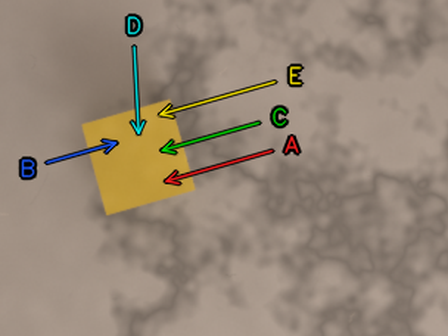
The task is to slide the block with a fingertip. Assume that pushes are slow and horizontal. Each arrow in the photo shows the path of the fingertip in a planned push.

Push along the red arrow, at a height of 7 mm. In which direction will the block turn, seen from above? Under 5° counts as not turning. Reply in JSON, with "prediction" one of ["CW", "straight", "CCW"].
{"prediction": "CW"}
